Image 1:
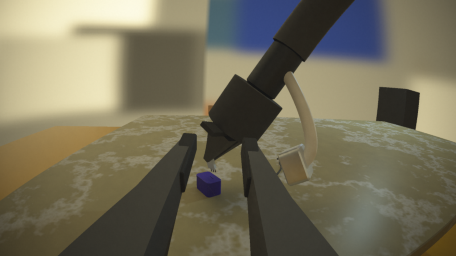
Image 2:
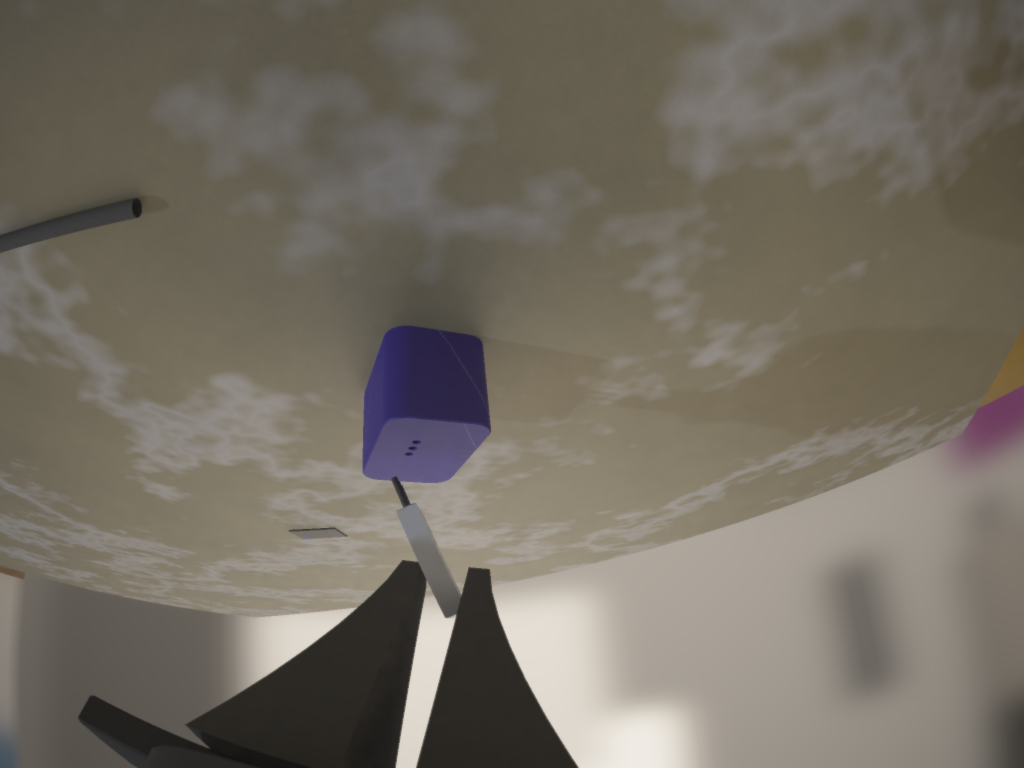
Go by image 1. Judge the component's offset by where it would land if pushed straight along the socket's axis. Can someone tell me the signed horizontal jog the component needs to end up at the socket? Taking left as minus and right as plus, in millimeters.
-3.1 mm
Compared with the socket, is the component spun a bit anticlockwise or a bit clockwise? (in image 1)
anticlockwise
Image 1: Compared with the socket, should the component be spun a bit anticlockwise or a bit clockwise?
clockwise
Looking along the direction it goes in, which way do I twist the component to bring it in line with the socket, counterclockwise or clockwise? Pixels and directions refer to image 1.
Twist it 23° clockwise.
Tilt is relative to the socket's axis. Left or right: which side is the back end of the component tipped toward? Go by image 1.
Left
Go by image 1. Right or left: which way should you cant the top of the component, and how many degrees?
Right, 15 degrees
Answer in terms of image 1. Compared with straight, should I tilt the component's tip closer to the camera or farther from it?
Closer to the camera.
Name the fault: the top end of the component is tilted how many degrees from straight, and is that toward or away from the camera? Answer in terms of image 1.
15 degrees toward the camera
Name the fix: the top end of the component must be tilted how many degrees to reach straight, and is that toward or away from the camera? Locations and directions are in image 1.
15 degrees away from the camera
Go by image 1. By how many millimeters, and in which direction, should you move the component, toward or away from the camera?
2.1 mm toward the camera
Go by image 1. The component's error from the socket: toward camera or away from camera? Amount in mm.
Away from camera, 2.1 mm.
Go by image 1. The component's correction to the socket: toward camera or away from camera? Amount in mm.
Toward camera, 2.1 mm.
